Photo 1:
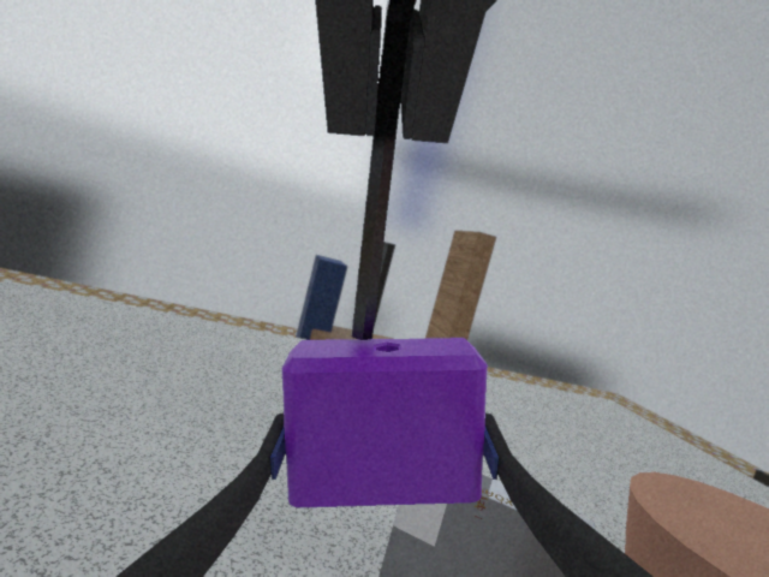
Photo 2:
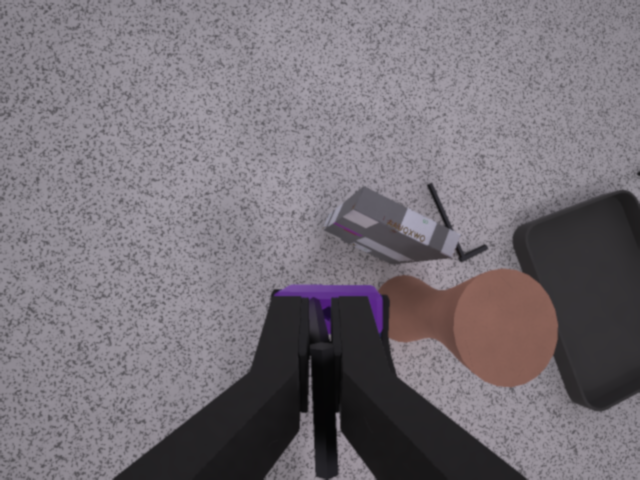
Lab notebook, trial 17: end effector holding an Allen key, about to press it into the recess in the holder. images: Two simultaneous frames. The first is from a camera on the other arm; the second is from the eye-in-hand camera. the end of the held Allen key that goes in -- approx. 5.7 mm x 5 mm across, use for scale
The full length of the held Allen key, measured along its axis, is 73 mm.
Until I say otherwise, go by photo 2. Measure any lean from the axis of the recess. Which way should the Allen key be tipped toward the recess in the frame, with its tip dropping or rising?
dropping

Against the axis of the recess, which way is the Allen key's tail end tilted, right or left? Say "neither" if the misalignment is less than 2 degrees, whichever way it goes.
Right

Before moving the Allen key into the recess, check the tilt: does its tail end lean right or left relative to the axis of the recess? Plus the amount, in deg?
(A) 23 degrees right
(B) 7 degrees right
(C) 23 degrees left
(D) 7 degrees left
B

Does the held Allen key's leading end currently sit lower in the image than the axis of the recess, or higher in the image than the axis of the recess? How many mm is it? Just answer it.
4.2 mm higher

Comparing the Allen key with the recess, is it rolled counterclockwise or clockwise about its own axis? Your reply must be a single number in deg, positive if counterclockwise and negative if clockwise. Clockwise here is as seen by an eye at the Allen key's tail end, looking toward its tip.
2

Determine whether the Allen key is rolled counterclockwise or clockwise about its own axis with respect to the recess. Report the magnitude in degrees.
2 degrees counterclockwise
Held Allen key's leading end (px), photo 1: (361, 336)
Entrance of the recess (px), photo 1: (387, 347)
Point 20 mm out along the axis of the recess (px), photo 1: (387, 260)
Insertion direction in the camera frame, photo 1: [0.00, 0.98, 0.19]
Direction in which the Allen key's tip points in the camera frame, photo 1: [-0.12, 0.97, 0.21]
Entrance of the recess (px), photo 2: (328, 313)
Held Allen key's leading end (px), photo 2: (313, 303)
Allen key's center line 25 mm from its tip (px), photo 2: (315, 316)
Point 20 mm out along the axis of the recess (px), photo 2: (325, 323)
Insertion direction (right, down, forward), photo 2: [0.08, 0.02, 1.00]
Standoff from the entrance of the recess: 1.2 mm
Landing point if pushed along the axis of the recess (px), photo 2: (313, 303)
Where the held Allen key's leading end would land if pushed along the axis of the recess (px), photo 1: (361, 341)

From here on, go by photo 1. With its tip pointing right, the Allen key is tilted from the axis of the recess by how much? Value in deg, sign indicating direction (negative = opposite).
-7
